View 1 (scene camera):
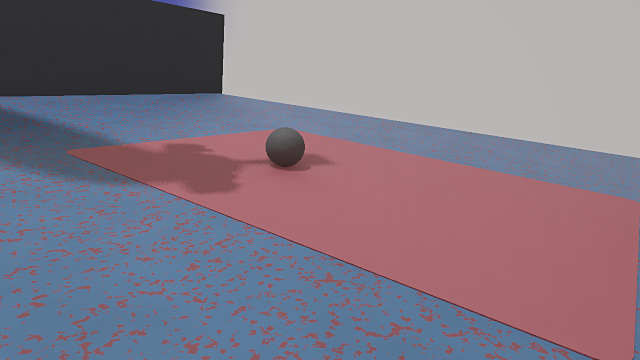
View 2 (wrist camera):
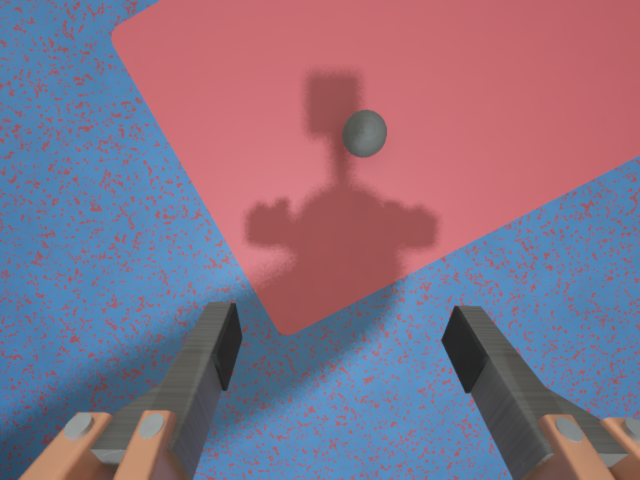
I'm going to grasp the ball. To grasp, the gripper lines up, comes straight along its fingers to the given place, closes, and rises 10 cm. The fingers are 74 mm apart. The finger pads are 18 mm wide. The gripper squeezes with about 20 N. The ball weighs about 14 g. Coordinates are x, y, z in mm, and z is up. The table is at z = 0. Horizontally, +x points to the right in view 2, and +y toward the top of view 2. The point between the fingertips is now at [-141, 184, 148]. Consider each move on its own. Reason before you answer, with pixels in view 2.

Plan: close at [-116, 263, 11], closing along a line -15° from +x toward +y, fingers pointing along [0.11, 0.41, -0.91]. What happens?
Open fingertips: [315, 152] and [400, 175]
Their height above the table: 11 mm
Way in: clear.
The fingers overlap it by 8 mm from their tips.
They only catch its edge, so the first finger pushes it aside.
Answer: A finger catches its edge, and pushes it aside.

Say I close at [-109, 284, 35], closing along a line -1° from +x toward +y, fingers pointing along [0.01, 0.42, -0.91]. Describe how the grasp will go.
Open fingertips: [322, 127] and [421, 130]
Their height above the table: 35 mm
Way in: clear.
The fingers overlap it by 2 mm from their tips.
They meet a corner or a slope.
That's too steep for friction to hold.
Answer: It slips out as the fingers close.

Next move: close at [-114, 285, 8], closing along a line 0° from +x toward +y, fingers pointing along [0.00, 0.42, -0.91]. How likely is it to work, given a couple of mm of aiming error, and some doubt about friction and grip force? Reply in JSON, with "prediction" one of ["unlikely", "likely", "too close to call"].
Open fingertips: [316, 138] and [403, 138]
Their height above the table: 8 mm
Way in: clear.
The fingers overlap it by 27 mm from their tips.
Width at the pads: 35 mm
Once gripped, the pads press on it head-on.
Weight: about 14 g
Center of mass: [364, 134]
The pads can hold that.
Answer: {"prediction": "likely"}

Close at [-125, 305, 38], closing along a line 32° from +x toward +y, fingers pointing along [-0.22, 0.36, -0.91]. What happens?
Open fingertips: [309, 126] and [396, 69]
Their height above the table: 38 mm
Way in: clear.
Between the pads: nothing. They close 5 mm to the side of it.
Answer: The fingers miss it, and close on air.

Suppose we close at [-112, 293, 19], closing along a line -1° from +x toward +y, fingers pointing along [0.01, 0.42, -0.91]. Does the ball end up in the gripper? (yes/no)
Open fingertips: [319, 122] and [411, 124]
Their height above the table: 19 mm
Way in: clear.
The fingers overlap it by 20 mm from their tips.
Width at the pads: 35 mm
Once gripped, the pads press on it head-on.
Weight: about 14 g
Center of mass: [364, 134]
The pads can hold that.
Answer: yes
